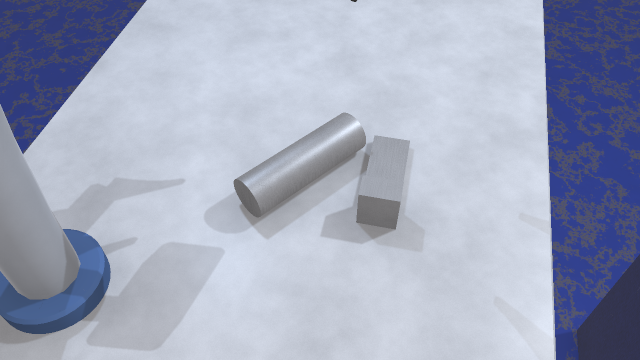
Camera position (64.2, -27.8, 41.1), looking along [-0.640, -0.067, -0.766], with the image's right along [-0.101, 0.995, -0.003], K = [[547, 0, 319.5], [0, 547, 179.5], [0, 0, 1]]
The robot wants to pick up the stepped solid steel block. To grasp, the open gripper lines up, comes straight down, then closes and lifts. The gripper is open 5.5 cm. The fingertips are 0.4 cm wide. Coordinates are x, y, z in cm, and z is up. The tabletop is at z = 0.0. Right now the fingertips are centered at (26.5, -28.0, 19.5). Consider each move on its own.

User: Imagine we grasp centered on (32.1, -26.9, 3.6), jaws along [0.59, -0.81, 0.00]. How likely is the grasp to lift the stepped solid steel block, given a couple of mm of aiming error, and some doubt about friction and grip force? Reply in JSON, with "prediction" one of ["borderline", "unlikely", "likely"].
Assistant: {"prediction": "unlikely"}

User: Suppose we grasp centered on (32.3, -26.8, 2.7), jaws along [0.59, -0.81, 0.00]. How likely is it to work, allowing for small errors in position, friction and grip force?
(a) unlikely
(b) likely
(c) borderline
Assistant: a

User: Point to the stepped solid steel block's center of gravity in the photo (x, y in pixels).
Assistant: (382, 187)

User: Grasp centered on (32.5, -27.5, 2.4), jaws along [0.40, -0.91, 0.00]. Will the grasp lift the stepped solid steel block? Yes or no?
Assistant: No

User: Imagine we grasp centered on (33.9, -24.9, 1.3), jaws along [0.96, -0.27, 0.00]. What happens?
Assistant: It's held firmly, and lifts cleanly.

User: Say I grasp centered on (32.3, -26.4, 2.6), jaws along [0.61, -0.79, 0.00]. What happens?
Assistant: It slips out as the fingers close.

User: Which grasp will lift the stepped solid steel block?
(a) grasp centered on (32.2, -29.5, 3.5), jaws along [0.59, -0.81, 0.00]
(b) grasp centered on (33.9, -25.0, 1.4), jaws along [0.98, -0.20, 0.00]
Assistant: (b)

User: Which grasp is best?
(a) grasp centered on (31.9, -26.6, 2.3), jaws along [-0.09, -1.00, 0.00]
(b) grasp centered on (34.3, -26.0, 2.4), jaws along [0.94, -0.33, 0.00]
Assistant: (b)
